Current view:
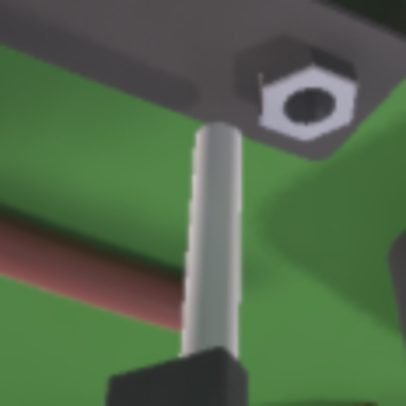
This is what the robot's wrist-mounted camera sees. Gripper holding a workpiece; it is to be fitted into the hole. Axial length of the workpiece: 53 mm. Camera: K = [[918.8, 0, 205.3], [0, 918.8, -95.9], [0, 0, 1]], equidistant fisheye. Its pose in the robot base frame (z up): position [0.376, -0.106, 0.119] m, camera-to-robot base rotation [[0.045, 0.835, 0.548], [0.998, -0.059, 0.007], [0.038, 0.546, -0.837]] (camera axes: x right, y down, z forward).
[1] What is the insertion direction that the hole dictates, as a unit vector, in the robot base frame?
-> [0.00, 0.00, -1.00]

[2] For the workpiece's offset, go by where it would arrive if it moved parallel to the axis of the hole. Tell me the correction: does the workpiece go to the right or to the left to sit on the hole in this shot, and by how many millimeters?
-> To the right, 14 millimeters

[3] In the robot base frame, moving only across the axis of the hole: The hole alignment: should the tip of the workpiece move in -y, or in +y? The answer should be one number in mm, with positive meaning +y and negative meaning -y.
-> 14

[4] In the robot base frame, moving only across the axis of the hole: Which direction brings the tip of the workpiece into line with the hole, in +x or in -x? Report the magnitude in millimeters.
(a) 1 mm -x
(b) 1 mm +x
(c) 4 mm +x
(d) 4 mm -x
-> d

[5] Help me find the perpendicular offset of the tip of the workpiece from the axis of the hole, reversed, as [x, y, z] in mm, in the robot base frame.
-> [-4.2, 13.5, 0.0]

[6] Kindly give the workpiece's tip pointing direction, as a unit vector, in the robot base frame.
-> [0.03, 0.08, -1.00]

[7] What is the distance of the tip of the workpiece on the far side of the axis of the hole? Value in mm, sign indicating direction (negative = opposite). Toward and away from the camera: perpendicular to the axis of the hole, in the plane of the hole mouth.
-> 3
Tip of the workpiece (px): x=218, y=138
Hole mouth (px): x=309, y=106
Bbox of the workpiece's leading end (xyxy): [196, 123, 241, 154]
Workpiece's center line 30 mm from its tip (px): x=211, y=307
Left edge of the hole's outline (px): x=282, y=110
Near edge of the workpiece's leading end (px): x=216, y=122
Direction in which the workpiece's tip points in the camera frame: [0.04, -0.52, 0.85]
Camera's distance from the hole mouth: 13.6 cm
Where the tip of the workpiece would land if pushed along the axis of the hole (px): x=218, y=132
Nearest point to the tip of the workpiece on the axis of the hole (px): x=310, y=113
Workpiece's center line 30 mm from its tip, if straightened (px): x=230, y=310
